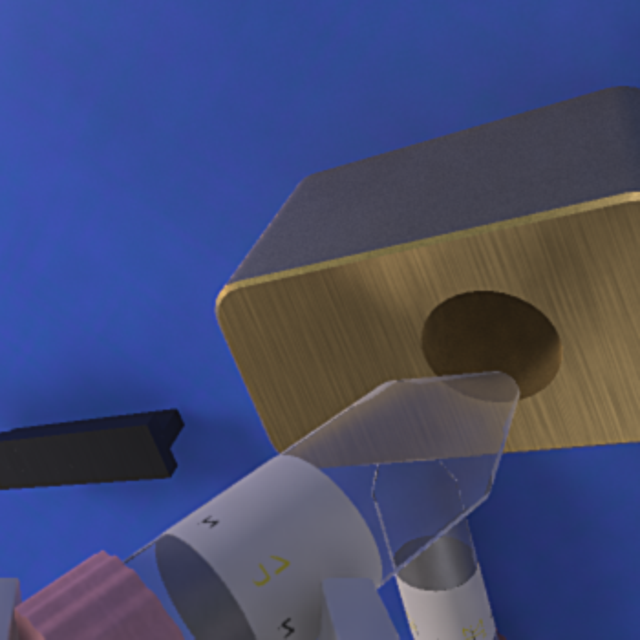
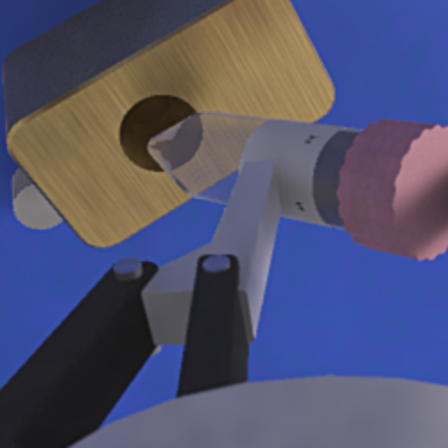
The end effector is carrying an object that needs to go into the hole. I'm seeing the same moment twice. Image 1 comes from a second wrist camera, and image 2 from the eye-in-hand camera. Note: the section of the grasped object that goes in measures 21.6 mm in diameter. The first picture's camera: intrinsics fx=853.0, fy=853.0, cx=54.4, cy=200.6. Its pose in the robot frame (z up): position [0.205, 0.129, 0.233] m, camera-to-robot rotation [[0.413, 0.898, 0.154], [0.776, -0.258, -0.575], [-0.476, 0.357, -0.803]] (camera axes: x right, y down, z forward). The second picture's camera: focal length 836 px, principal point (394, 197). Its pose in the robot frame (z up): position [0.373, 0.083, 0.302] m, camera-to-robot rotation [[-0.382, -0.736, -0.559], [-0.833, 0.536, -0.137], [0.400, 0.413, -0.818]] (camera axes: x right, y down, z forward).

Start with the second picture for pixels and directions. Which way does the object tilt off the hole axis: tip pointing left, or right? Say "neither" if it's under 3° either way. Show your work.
Tip at (156, 146)
50 mm back along its center line: (296, 170)
If it were straight, that would be at (196, 233)
The difference has a component of 118.8 px right
At about 4.66 px/mm, that's 118.8 / 4.66 = 25.5 mm
Its rear end leans asin(25.5 / 50) = 31° that way, so its tip points left
Answer: left
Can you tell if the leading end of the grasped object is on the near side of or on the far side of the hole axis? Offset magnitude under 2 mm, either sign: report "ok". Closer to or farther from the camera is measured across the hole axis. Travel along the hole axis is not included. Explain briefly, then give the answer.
The second picture: tip at (156, 146), hole at (161, 133)
The first picture: tip at (504, 386), hole at (489, 347)
Let g be the gap along the axis, d the offset away from the second picture's camera, and s the offset to the right in the second picture
s ≈ -2.6 mm
In the second picture it looks 2.5 mm out along the axis: 0.38 g + 0.92 d + 0.01 s = 2.5
In the first picture it looks 5.8 mm out along the axis: 0.5 g - 0.84 d + 0.22 s = 5.8
Solving: g = 10.2 mm, d = -1.5 mm
Answer: ok
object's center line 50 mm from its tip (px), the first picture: (286, 548)
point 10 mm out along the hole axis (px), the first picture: (485, 377)
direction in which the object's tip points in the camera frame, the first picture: [0.83, -0.37, 0.41]
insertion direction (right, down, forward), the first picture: [0.48, -0.36, 0.80]
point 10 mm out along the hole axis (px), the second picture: (168, 147)
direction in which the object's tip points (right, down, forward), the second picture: [-0.79, -0.14, 0.59]
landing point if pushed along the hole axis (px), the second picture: (150, 132)
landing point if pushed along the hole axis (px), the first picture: (507, 355)
